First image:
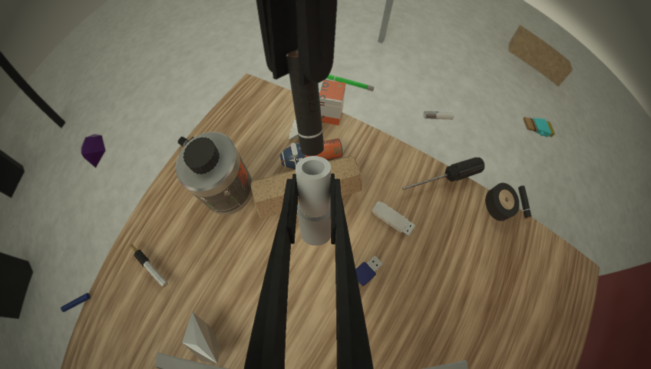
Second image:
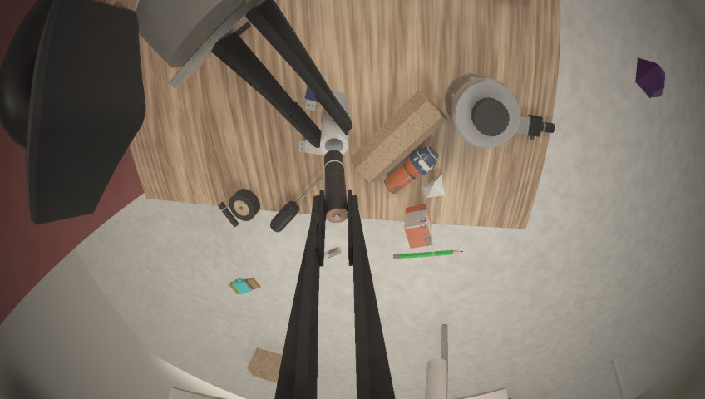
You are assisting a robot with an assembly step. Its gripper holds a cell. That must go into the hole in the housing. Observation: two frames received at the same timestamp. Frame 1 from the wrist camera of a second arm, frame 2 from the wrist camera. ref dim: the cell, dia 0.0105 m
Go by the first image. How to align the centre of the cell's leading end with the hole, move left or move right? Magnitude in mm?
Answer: 0.0 mm
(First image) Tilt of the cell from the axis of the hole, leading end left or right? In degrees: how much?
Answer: right, 4°
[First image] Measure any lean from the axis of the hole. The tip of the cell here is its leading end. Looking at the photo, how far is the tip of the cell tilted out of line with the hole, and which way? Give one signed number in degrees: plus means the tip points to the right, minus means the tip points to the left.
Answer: 4°
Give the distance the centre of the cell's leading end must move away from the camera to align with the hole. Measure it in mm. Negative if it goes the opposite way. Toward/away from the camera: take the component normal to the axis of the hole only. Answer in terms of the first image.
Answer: 0.0
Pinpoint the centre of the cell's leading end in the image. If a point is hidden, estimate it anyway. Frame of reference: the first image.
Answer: (312,149)
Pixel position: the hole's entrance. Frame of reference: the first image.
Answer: (313,167)
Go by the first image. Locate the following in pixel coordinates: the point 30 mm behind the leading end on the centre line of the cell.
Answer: (304,87)
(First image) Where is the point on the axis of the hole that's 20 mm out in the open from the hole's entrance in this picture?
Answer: (311,131)
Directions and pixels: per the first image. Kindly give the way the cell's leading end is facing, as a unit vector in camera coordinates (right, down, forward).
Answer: [0.07, 0.71, 0.70]
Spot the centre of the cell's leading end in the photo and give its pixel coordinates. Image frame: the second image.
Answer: (333,157)
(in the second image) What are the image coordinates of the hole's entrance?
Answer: (334,145)
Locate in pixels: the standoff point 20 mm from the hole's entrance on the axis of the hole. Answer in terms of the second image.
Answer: (333,168)
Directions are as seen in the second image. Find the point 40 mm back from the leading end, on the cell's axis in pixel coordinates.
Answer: (336,209)
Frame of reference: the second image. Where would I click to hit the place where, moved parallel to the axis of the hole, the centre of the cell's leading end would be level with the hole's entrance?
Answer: (334,145)
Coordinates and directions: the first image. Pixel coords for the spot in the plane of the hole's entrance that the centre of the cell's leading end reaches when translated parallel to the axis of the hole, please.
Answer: (313,167)
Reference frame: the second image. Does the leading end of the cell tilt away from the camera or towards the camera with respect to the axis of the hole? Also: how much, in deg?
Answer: away, 2°
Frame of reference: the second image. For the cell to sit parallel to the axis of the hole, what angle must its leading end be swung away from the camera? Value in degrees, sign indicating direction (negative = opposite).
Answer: -2
